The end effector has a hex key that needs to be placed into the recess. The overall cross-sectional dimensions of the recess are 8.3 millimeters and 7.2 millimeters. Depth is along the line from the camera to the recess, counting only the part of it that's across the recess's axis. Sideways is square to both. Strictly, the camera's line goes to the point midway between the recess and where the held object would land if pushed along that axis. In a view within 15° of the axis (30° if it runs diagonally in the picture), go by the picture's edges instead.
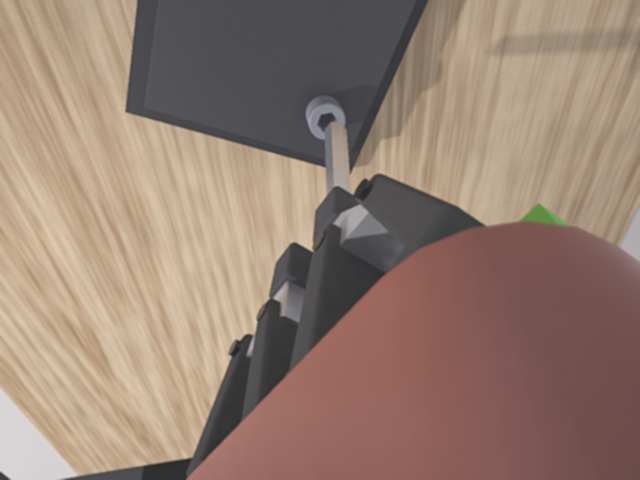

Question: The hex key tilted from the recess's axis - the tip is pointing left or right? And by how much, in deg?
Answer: 14° right
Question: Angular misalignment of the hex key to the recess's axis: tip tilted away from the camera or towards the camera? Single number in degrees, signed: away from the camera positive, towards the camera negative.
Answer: -15
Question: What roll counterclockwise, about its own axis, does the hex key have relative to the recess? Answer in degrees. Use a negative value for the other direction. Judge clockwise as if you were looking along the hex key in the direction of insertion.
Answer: -13
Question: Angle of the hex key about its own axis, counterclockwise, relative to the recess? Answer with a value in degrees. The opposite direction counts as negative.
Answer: -13
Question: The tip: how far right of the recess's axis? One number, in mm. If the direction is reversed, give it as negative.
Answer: 2
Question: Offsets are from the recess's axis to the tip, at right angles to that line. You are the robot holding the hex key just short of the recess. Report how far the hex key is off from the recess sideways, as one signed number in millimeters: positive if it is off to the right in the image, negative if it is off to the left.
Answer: +2 mm
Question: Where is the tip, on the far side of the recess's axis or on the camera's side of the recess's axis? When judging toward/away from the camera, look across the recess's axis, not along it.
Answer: Camera's side
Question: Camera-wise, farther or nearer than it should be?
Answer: Nearer
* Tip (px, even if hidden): [335, 128]
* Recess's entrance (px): [327, 122]
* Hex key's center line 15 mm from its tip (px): [337, 159]
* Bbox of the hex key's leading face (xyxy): [326, 122, 344, 135]
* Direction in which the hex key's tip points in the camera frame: [-0.01, -0.82, 0.57]
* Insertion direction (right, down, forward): [-0.13, -0.59, 0.80]
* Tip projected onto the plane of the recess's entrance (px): [328, 113]
